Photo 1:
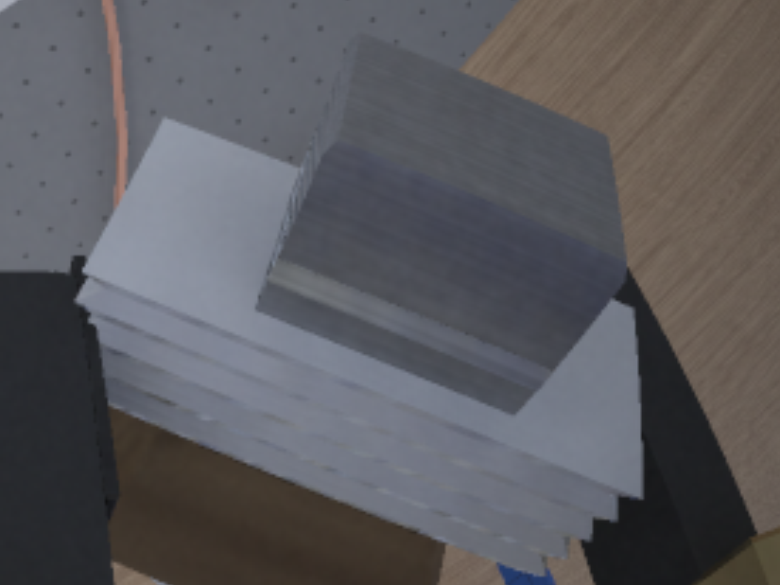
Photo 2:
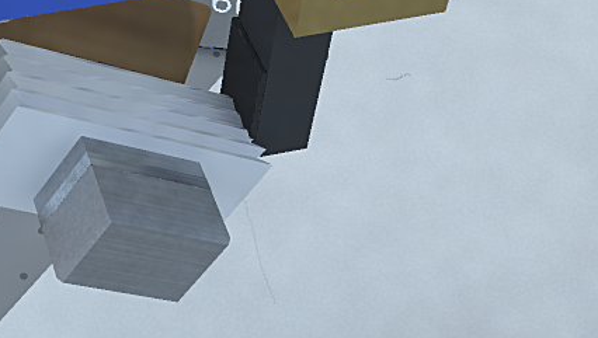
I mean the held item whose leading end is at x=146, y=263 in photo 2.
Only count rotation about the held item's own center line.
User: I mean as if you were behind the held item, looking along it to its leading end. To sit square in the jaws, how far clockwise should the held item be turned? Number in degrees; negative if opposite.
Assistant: +29
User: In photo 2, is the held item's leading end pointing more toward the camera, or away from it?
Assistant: Toward
